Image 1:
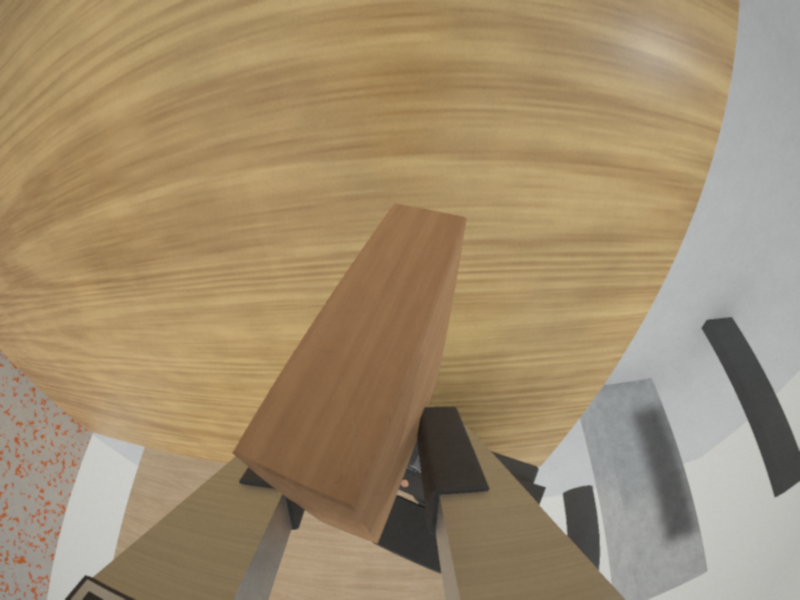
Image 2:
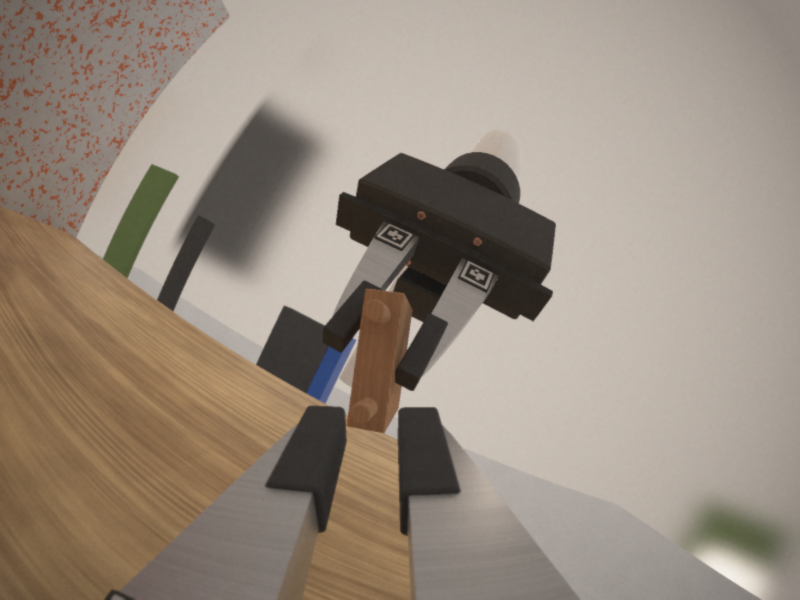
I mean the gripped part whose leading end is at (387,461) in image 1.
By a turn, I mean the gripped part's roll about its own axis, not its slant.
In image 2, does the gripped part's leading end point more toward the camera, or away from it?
Toward

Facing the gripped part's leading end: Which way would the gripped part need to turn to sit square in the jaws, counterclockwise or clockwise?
Clockwise

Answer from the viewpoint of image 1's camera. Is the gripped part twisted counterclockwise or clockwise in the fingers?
Clockwise
